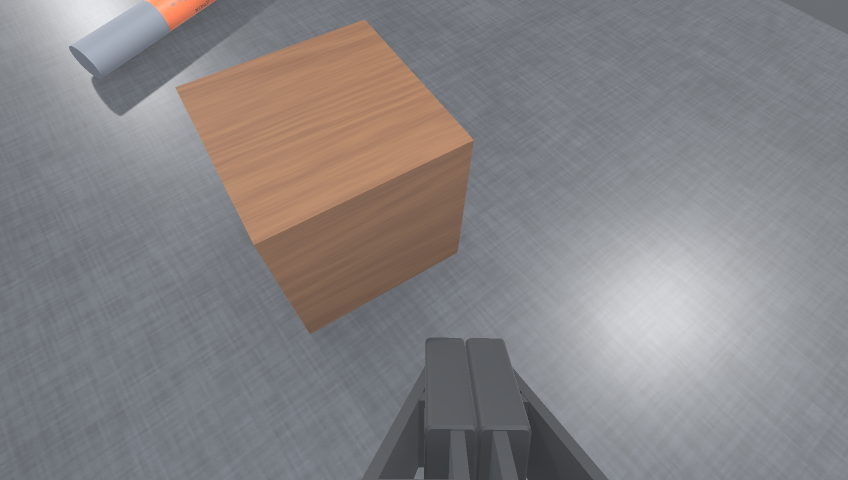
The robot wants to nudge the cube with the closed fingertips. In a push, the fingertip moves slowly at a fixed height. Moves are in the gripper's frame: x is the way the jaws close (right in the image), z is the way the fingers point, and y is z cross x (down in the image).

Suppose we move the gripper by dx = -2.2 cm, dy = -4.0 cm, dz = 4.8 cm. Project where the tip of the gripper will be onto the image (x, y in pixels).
[385, 167]

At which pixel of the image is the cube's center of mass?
[336, 181]

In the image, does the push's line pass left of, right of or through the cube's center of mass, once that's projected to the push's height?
Right of it

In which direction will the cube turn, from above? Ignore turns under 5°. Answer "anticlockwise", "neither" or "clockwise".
anticlockwise
